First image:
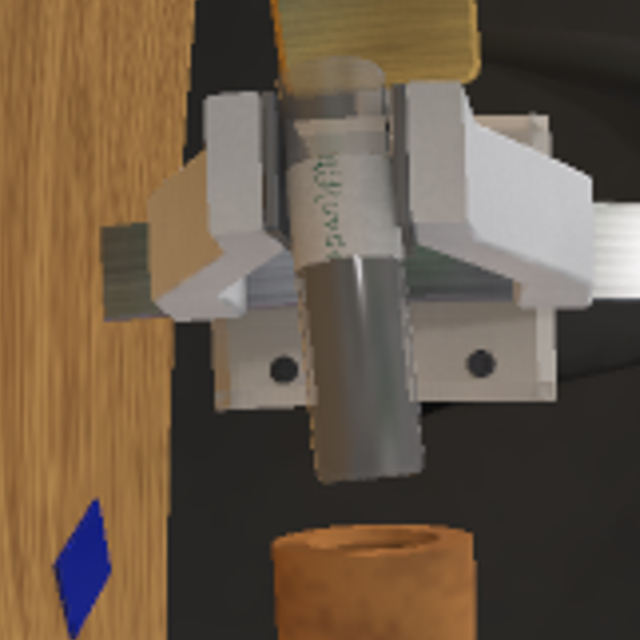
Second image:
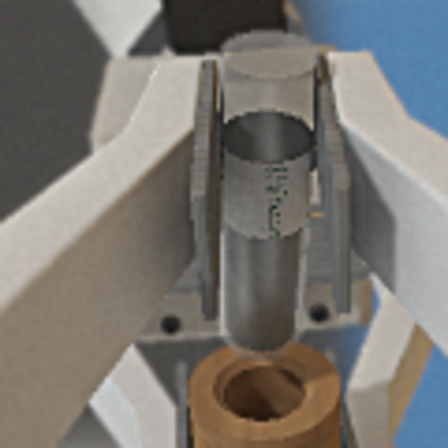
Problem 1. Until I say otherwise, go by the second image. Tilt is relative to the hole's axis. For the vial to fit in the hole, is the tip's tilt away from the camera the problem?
Yes
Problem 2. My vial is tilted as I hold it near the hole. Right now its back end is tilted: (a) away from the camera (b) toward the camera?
b
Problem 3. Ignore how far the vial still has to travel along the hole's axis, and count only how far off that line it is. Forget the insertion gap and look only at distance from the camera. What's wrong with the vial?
Too far from the camera.
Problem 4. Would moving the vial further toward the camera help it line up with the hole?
Yes
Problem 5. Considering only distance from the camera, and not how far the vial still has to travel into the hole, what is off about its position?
It is too far from the camera
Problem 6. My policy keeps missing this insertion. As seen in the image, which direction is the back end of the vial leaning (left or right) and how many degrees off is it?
Right, 4 degrees
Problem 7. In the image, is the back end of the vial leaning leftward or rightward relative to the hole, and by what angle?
Rightward, 4°
